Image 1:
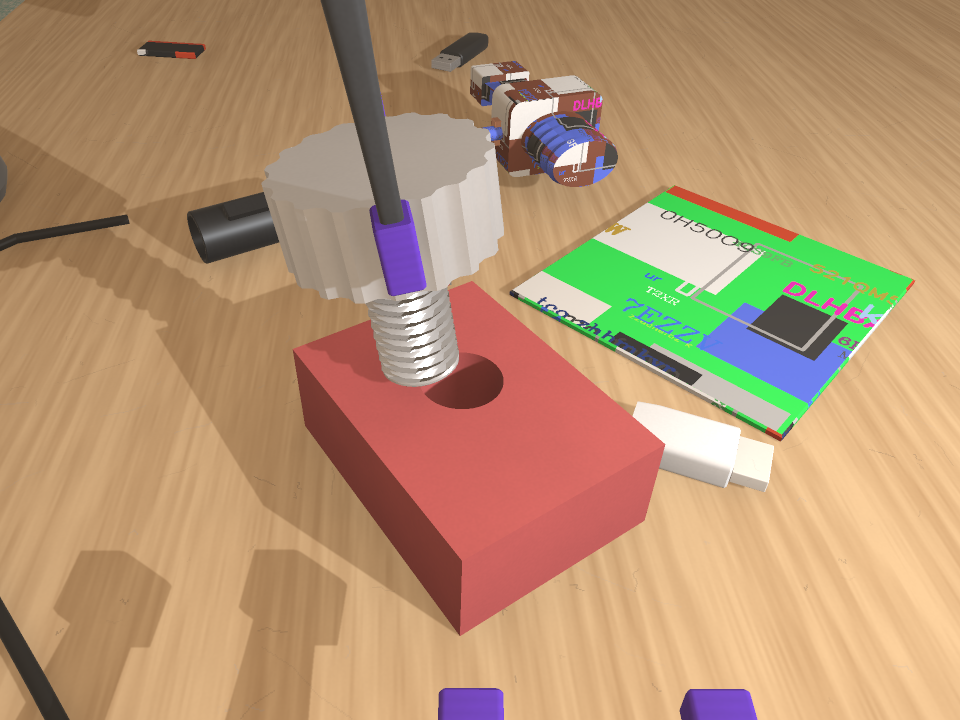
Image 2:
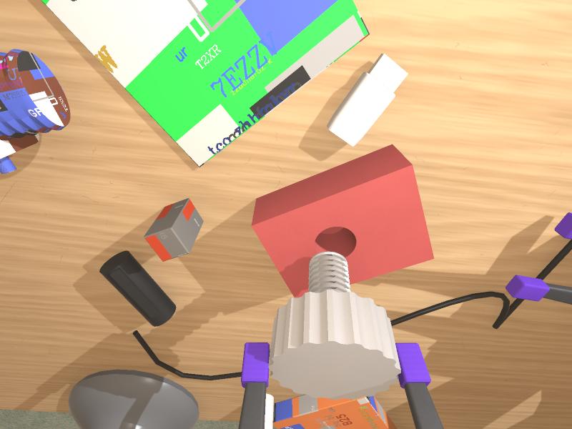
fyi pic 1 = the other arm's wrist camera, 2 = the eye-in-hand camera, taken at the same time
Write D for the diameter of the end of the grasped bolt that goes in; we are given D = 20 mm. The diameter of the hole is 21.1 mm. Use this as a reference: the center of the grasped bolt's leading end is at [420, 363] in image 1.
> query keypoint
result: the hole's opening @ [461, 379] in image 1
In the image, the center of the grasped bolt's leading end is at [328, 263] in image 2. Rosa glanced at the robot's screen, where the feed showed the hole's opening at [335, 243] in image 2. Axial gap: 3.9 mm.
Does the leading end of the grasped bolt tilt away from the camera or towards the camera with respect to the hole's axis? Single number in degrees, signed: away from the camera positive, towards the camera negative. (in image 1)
-3
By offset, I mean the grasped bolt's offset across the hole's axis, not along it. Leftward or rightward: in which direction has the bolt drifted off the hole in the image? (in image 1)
Leftward
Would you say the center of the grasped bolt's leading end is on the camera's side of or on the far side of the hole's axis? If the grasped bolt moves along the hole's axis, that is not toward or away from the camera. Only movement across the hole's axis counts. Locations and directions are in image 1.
Far side
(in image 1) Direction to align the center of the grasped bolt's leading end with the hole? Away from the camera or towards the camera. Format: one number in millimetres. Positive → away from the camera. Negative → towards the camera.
-1.8
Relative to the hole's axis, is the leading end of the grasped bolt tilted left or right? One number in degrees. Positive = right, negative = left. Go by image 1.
8
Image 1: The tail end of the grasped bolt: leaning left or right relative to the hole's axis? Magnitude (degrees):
8 degrees left
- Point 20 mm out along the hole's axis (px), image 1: [463, 315]
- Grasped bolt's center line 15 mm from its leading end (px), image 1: [410, 313]
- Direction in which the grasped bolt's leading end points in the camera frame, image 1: [0.12, 0.79, 0.61]
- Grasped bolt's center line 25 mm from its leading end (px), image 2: [329, 306]
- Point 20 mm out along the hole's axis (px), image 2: [341, 270]
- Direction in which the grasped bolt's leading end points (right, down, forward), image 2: [0.08, -0.63, 0.77]
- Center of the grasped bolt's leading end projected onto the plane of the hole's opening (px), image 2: [327, 258]
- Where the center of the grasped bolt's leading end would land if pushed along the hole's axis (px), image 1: [421, 375]
